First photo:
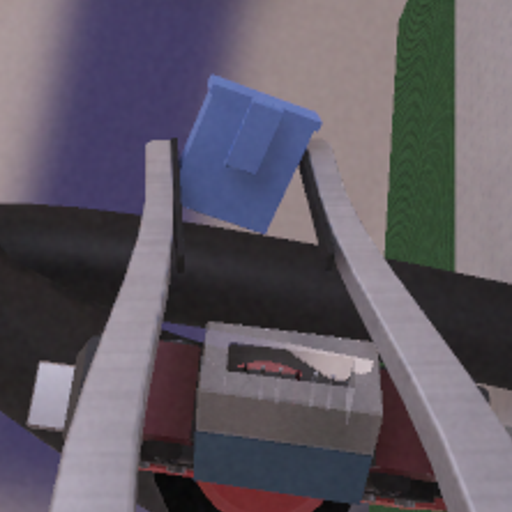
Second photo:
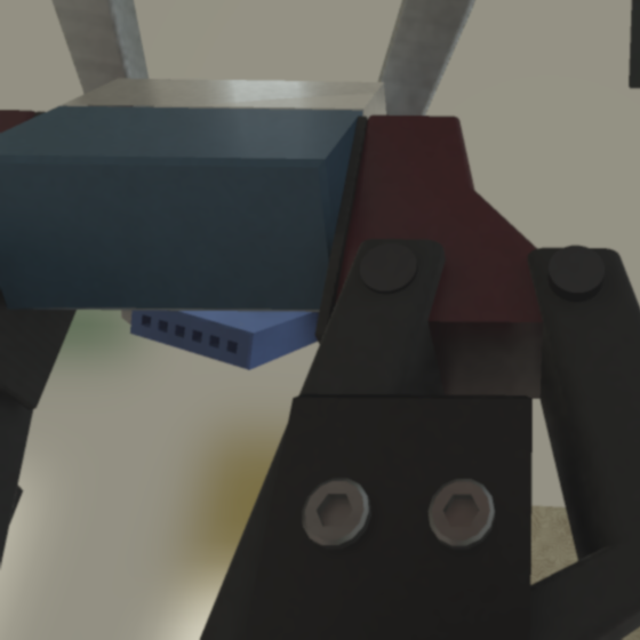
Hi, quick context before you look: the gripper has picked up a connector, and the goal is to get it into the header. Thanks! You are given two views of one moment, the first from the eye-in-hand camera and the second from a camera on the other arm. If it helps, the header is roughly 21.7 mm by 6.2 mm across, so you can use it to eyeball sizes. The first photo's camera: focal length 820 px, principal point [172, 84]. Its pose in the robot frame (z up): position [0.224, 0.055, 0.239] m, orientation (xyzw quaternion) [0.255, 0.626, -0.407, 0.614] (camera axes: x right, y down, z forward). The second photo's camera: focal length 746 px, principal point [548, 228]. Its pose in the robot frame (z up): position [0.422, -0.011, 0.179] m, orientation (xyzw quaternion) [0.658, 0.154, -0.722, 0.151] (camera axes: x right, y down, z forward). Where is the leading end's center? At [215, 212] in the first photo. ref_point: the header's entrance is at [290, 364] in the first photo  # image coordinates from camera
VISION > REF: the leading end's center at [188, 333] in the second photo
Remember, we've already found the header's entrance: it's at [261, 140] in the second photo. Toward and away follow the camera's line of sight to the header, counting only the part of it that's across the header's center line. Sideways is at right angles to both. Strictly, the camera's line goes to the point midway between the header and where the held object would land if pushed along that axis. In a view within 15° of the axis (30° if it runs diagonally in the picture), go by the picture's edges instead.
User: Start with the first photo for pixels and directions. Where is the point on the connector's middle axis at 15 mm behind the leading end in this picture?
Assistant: [243, 148]

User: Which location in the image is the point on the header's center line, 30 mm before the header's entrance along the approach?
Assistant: [309, 236]

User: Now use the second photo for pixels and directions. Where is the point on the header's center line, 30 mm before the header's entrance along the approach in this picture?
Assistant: [326, 80]

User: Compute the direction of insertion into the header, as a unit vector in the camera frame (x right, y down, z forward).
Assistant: [0.01, 0.42, -0.91]

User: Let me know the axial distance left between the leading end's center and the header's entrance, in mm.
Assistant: 5.0

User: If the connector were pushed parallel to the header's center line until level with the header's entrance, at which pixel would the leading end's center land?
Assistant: [172, 353]

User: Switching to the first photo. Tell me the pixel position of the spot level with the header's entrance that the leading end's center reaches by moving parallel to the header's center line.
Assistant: [214, 230]

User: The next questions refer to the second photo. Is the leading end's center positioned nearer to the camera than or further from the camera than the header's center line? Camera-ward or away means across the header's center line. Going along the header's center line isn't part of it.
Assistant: further

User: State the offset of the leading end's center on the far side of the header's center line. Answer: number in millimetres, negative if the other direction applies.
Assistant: 33.6

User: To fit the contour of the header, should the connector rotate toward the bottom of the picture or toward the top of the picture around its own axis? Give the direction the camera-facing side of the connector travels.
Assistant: up

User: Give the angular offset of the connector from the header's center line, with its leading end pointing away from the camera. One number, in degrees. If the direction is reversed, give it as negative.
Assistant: -1

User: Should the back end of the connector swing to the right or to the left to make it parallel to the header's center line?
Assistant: left

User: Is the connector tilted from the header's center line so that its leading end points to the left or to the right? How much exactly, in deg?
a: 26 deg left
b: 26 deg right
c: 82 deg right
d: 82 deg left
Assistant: a

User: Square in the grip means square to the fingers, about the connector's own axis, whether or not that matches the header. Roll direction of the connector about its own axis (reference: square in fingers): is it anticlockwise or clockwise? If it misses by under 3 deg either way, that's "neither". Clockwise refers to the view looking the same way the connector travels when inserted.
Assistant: neither

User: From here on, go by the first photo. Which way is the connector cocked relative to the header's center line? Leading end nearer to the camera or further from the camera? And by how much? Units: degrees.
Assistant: 19 deg nearer

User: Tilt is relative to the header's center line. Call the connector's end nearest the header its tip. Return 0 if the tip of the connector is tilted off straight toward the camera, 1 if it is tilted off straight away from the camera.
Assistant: 0
